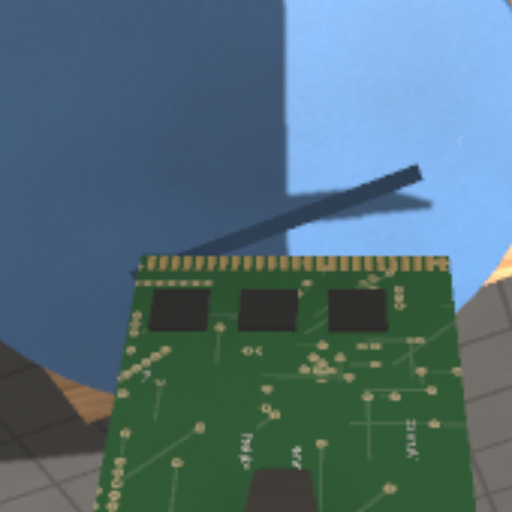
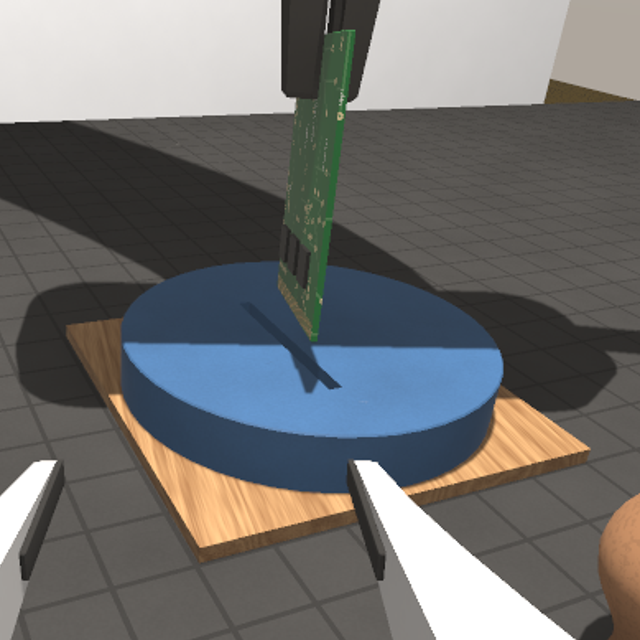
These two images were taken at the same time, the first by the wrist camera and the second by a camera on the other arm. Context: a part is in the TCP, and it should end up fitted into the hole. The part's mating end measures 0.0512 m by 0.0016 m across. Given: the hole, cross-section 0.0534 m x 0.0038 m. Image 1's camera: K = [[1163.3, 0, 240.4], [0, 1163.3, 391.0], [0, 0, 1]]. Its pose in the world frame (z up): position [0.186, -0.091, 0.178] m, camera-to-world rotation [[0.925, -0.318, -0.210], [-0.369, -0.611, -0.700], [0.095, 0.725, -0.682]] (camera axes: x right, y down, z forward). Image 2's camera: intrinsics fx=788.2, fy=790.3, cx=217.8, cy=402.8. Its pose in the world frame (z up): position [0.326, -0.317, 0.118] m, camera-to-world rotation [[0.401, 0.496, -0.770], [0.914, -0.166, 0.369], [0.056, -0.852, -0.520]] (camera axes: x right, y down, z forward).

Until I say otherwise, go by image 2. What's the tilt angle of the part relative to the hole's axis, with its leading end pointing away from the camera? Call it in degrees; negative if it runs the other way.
-9
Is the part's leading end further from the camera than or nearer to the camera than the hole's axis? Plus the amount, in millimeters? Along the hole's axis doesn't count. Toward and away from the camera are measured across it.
Nearer, 2.1 mm
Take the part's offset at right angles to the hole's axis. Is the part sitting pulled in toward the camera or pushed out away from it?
Pulled in toward the camera, 2.1 mm.
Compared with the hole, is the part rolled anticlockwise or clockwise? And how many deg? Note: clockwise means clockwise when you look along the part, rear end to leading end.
Clockwise, 19 deg
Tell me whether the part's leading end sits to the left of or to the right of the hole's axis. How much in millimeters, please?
Right, 1.5 mm
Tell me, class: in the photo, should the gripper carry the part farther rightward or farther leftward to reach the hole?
It should carry it farther leftward.
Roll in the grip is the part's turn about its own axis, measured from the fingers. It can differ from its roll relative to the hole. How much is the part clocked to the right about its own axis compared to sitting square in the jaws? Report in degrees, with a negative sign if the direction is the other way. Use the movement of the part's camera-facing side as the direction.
0
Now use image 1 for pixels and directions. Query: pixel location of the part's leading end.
(293, 258)
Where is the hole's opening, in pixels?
(273, 227)
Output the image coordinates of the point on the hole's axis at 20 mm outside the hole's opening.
(287, 304)
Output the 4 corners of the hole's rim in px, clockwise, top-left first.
(128, 271), (417, 163), (423, 180), (138, 286)
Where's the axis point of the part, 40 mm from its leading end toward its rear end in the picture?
(286, 435)
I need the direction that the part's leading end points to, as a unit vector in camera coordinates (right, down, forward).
[0.06, -0.71, 0.70]
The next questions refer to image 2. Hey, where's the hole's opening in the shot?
(285, 341)
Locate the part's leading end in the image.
(294, 311)
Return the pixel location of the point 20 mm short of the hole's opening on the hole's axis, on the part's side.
(293, 272)
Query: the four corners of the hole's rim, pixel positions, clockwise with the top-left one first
(238, 303), (249, 301), (342, 387), (329, 389)
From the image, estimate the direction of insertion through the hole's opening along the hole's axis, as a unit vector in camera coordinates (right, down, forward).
[-0.06, 0.85, 0.52]
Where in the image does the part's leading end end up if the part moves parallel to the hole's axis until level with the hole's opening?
(290, 345)
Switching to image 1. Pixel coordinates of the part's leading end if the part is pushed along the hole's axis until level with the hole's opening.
(286, 221)
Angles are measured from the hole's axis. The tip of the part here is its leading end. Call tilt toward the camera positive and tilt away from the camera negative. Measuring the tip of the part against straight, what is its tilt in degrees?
-3°
